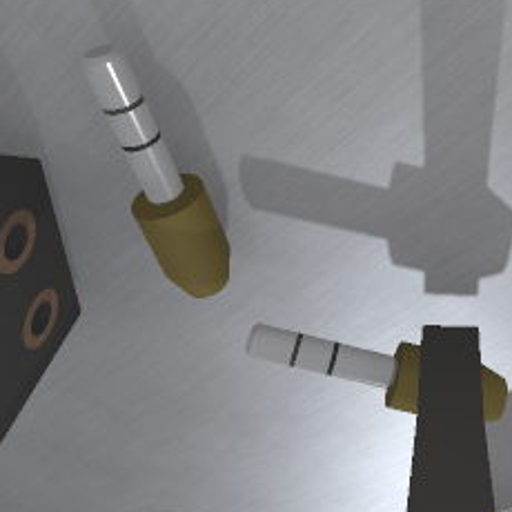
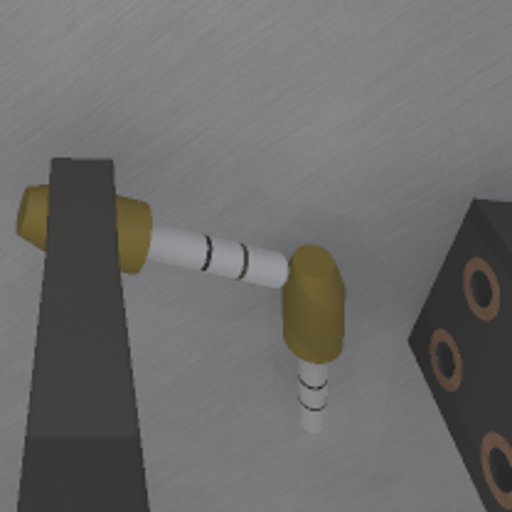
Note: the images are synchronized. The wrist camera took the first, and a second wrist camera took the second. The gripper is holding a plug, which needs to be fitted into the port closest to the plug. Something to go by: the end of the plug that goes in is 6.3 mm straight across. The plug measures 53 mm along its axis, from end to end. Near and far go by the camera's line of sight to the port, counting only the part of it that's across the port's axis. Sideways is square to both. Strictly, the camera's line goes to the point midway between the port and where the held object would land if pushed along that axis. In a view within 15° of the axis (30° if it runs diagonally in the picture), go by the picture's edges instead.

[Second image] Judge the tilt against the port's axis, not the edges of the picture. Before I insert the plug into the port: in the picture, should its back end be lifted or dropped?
Dropped
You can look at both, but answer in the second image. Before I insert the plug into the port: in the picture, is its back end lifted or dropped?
Lifted
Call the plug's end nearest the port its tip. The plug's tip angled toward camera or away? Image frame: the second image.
away
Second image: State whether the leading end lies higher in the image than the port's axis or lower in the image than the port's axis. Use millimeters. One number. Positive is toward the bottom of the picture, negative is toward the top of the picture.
0.4
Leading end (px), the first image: [248, 338]
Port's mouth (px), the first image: [41, 318]
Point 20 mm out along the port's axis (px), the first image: [145, 329]
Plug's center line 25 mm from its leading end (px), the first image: [370, 367]
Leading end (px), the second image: [282, 271]
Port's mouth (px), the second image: [481, 288]
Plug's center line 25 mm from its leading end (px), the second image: [163, 243]
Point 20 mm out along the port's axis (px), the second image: [383, 279]
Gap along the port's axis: 40.1 mm
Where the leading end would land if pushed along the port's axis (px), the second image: [479, 290]
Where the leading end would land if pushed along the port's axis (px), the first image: [40, 316]
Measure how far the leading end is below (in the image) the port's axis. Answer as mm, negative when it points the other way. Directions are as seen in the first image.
-0.4
